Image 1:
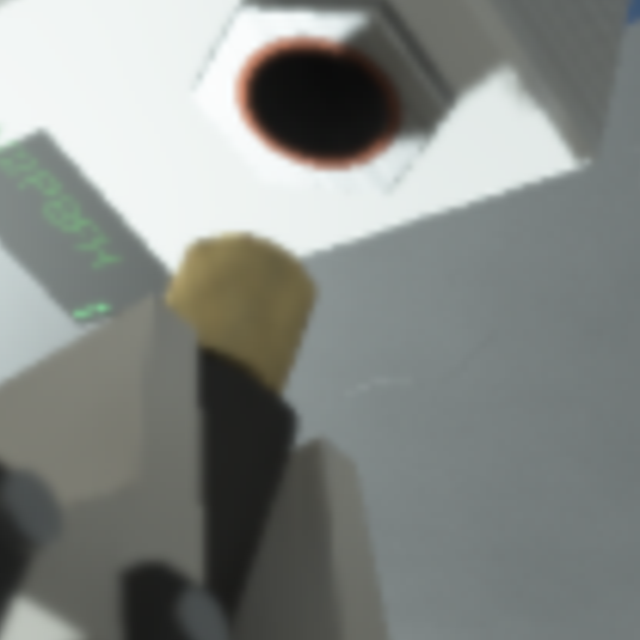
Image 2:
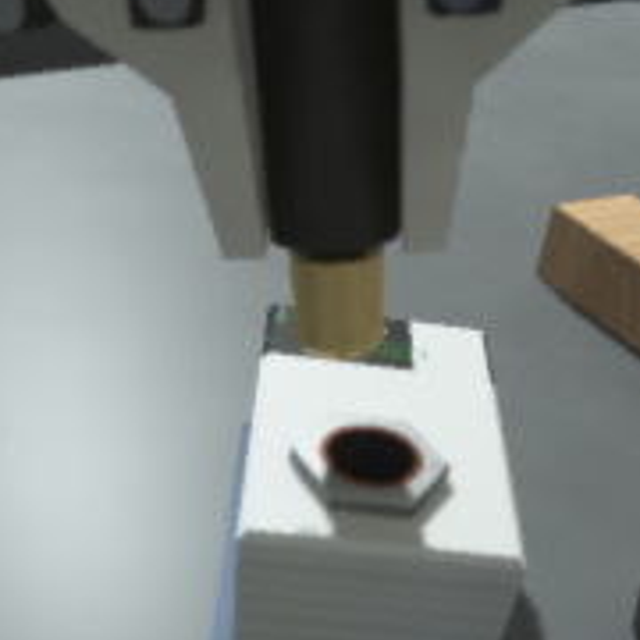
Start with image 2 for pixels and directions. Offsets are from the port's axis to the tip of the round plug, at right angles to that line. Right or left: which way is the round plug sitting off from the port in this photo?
left

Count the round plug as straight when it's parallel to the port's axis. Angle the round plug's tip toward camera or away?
away

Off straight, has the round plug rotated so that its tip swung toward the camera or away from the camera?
Toward the camera

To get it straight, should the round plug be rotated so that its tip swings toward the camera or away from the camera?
Away from the camera

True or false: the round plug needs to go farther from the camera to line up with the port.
False

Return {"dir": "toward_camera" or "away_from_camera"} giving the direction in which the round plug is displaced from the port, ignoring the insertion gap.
{"dir": "away_from_camera"}

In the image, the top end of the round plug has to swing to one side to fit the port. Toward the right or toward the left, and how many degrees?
Toward the right, 10°
